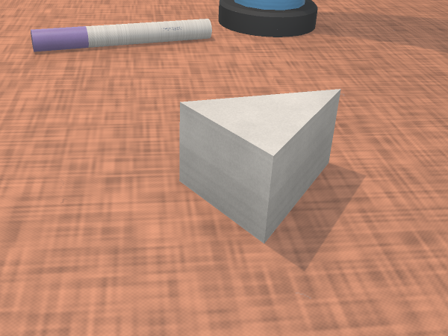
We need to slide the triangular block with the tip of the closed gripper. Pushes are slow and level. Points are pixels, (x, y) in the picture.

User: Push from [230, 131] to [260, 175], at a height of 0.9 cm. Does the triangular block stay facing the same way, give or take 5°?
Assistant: Yes
